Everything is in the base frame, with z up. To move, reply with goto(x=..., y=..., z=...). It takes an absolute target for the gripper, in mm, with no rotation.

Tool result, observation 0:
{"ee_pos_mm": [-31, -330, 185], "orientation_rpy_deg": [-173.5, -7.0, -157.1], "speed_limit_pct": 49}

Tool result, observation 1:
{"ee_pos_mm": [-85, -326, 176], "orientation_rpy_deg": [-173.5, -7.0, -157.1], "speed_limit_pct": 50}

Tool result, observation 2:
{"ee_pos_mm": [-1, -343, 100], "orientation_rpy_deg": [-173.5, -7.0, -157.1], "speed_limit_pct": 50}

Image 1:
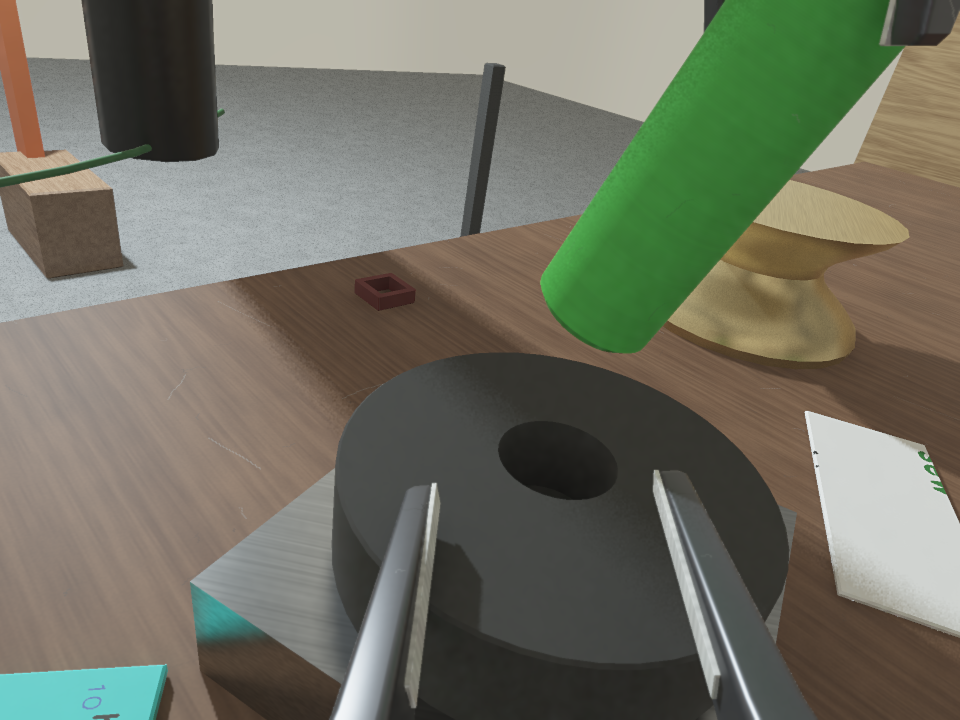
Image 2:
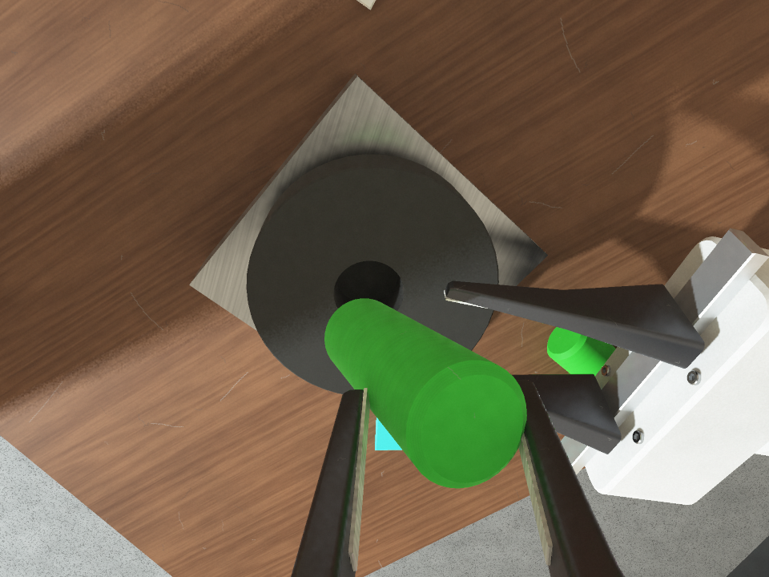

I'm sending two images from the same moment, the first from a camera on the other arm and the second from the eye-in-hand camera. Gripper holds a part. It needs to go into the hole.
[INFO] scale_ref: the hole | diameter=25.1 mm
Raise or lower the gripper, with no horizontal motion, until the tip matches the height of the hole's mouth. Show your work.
Now at [-1, -343, 100]
Move by [0, 0, -31]
x: -1 + 0 = -1
y: -343 + 0 = -343
z: 100 - 31 = 69
=> goto(x=-1, y=-343, z=69)
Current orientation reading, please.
[-173.5, -7.0, -157.1]
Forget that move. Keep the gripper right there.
goto(x=-1, y=-343, z=100)
